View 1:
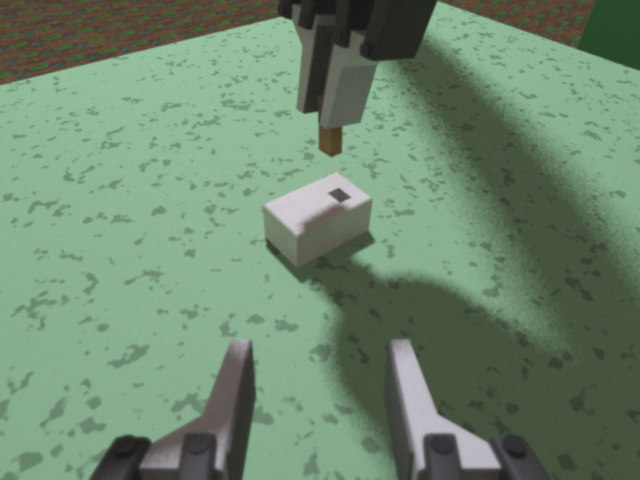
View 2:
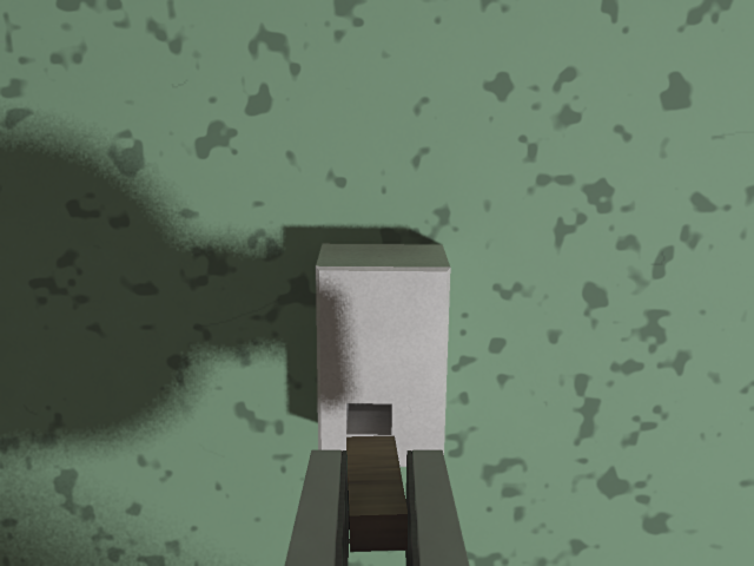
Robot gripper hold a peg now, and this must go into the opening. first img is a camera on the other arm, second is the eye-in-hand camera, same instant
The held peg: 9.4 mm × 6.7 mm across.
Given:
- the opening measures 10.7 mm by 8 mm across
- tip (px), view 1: (330, 151)
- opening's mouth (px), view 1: (339, 195)
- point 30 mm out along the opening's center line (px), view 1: (342, 146)
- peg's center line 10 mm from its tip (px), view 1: (330, 132)
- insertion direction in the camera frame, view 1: [-0.02, 0.73, 0.69]
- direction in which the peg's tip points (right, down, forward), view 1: [0.01, 0.76, 0.66]
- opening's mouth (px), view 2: (369, 419)
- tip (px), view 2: (370, 451)
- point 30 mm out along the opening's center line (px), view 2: (367, 486)
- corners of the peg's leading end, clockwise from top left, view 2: (346, 436), (394, 435), (394, 466), (346, 467)
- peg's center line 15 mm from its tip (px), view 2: (374, 492)
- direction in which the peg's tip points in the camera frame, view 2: [-0.06, -0.27, 0.96]
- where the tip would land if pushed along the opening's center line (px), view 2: (371, 390)
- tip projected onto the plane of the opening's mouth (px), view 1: (328, 199)

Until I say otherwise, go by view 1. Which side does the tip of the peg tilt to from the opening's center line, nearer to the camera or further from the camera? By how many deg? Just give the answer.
2° nearer

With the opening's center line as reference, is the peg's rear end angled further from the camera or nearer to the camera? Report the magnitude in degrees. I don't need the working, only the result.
2° further

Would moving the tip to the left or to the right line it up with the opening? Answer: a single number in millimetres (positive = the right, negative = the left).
5.8

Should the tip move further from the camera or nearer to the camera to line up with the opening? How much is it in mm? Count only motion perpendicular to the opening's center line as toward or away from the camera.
4.5 mm further

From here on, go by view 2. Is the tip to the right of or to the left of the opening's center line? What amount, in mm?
0.4 mm right
